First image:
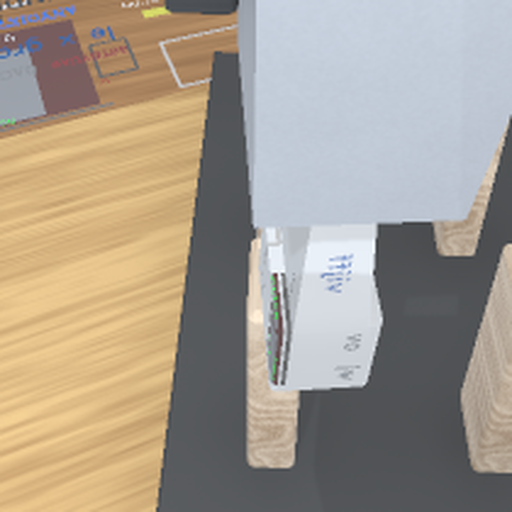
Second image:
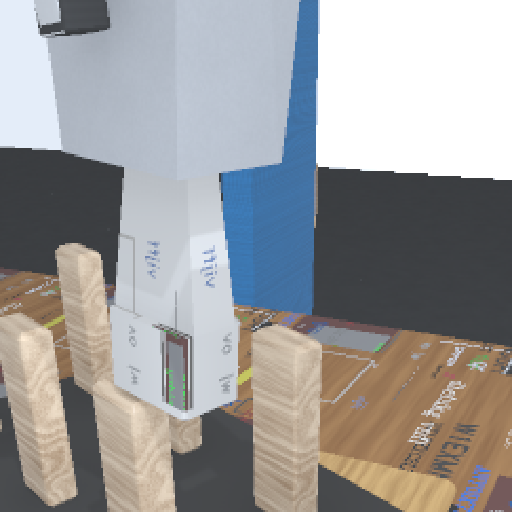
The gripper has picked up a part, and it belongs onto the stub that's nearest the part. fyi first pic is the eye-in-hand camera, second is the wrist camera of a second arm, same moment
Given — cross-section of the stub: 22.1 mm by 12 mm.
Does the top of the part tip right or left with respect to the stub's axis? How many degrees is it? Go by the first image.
2° right
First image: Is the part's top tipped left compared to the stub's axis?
No
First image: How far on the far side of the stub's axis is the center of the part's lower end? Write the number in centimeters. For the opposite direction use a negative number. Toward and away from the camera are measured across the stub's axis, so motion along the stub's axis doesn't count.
-1.2
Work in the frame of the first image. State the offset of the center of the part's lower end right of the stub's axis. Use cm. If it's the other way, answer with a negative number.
+0.7
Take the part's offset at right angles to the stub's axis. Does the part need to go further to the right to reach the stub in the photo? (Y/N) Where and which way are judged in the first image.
N
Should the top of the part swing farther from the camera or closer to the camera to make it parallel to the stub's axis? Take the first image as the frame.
Farther
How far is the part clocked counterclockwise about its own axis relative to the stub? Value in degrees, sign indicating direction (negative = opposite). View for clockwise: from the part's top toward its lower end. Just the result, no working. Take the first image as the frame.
+6
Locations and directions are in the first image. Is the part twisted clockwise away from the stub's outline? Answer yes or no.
No
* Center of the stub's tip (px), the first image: (276, 273)
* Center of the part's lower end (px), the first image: (310, 321)
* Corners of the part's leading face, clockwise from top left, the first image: (258, 262), (345, 258), (368, 386), (269, 392)
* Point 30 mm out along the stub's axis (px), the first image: (280, 177)
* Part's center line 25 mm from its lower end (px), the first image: (321, 247)
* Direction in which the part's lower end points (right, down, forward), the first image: [-0.07, 0.75, 0.65]
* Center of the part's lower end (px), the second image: (174, 391)
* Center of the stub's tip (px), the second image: (127, 387)
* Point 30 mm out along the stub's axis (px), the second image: (115, 278)
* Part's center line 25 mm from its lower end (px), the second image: (172, 299)
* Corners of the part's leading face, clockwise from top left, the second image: (111, 383), (166, 364), (239, 399), (184, 422)
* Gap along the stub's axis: 0.1 cm
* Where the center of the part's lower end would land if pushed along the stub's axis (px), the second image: (174, 395)
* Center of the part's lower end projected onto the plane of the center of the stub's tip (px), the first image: (309, 324)
